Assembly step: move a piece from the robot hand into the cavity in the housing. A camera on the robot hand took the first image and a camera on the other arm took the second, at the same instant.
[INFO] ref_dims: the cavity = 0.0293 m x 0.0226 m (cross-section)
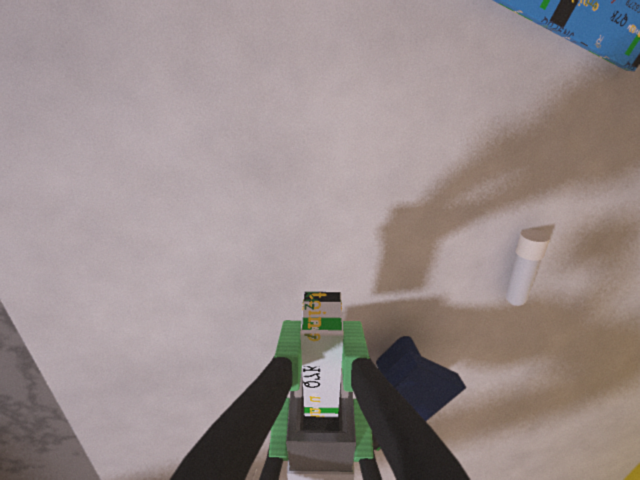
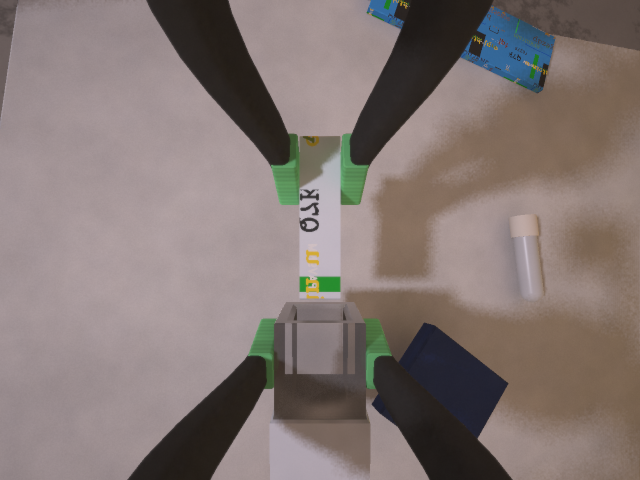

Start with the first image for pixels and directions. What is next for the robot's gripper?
It's lined up and straight, so guide it straight in.
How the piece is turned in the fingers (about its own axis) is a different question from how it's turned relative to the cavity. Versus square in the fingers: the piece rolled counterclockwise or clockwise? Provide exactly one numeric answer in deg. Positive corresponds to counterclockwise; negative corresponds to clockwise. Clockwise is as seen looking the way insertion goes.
0
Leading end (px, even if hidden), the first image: (321, 394)
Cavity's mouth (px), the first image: (321, 401)
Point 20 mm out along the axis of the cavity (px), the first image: (321, 381)
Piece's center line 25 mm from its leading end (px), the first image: (321, 368)
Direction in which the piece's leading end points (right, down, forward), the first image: [0.00, 0.79, 0.61]
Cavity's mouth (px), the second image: (319, 311)
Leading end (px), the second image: (319, 294)
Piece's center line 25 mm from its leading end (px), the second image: (319, 239)
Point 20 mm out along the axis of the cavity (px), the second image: (319, 266)
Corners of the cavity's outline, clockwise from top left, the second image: (297, 304), (342, 304), (347, 319), (292, 319)
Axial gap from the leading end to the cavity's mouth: 7.4 mm
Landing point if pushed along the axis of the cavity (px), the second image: (319, 311)
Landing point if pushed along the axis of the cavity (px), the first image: (321, 401)
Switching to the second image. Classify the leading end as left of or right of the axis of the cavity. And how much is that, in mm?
0.0 mm
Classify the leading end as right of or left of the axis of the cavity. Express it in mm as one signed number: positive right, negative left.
0.0
